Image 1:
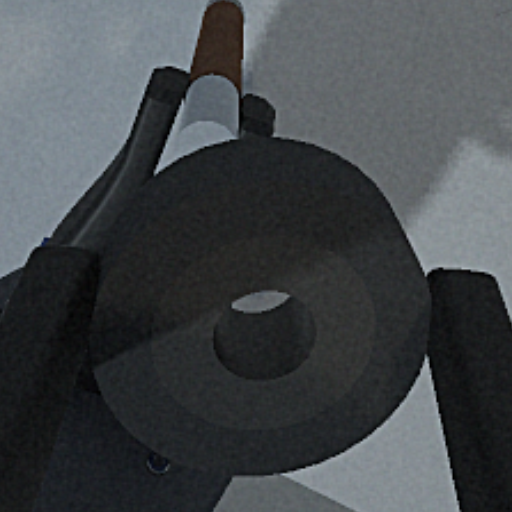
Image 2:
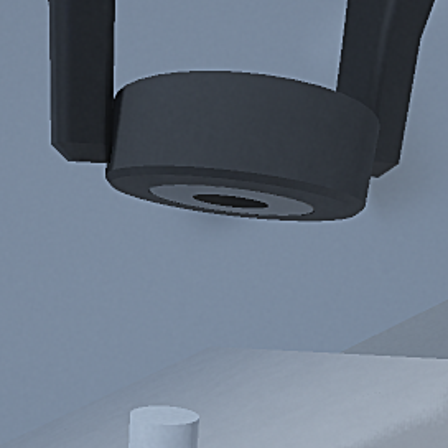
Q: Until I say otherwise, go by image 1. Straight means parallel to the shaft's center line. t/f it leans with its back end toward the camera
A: false
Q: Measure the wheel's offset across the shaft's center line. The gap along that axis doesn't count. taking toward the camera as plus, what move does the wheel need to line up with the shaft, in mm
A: +1 mm
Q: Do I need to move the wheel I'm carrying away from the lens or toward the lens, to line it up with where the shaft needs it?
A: I need to move it toward the lens.
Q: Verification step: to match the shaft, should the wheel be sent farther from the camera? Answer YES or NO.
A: NO
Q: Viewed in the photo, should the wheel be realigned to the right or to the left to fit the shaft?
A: Left
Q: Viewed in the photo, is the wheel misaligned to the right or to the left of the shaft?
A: Right
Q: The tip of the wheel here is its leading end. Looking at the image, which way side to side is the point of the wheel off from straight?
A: Left
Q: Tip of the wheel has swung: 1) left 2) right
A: 1
